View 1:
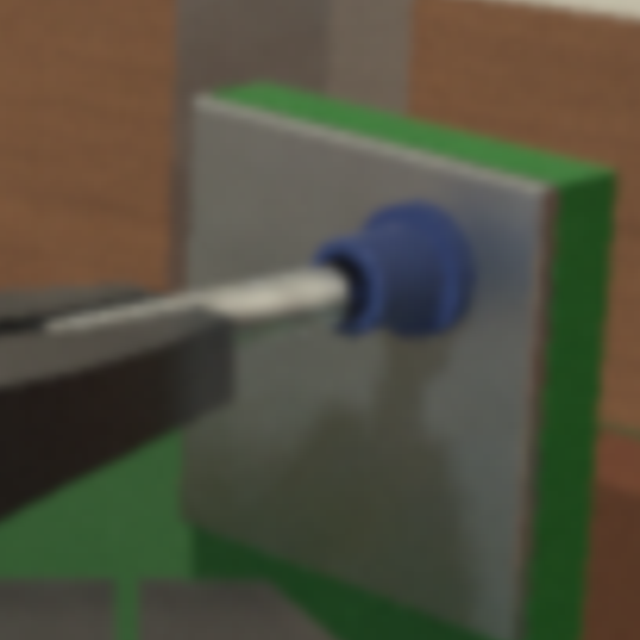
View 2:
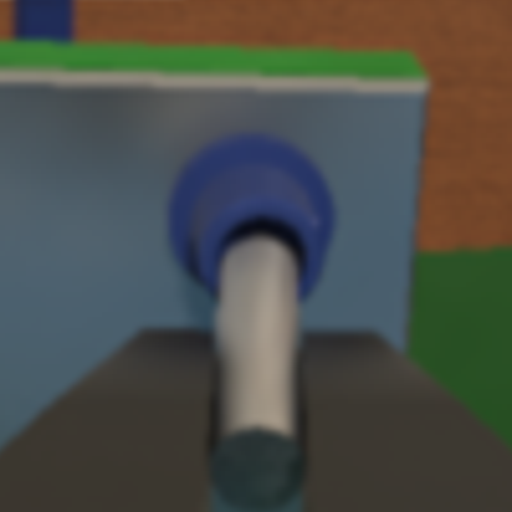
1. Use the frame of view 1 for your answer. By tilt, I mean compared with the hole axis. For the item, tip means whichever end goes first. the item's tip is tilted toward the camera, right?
yes
